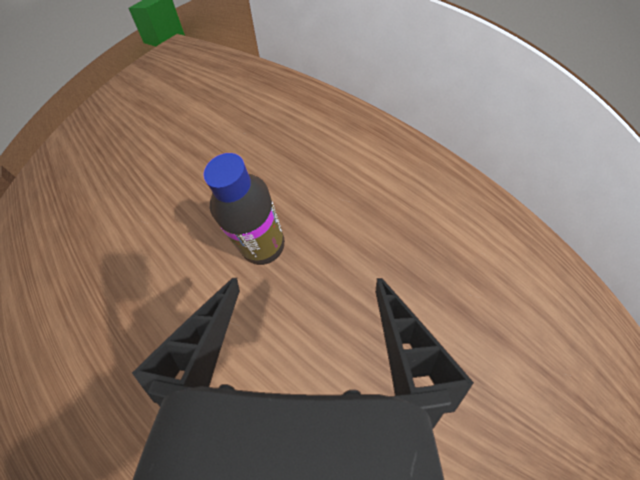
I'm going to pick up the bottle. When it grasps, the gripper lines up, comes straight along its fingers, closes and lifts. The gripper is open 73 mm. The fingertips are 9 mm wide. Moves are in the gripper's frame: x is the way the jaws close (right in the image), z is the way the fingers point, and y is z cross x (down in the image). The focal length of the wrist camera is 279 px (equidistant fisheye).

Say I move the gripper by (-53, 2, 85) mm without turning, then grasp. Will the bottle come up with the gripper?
Yes
